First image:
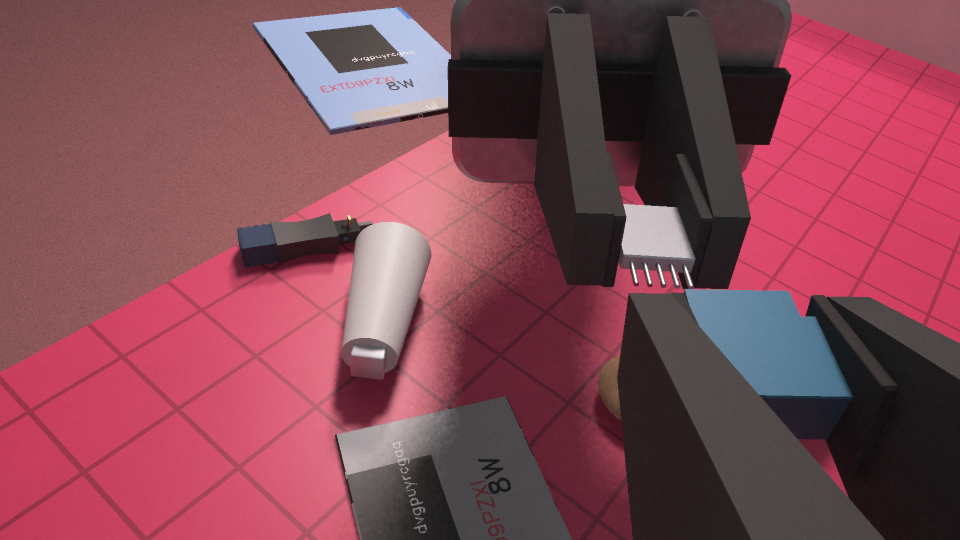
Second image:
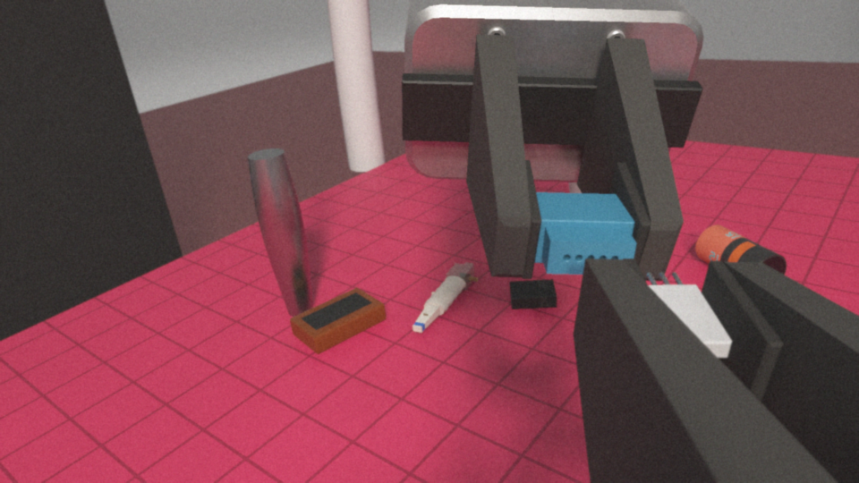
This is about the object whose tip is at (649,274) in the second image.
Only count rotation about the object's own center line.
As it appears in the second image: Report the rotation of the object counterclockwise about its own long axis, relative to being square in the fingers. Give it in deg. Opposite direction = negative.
3

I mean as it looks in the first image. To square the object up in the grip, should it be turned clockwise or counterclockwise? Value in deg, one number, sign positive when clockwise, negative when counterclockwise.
-3

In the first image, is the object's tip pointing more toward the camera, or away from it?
toward
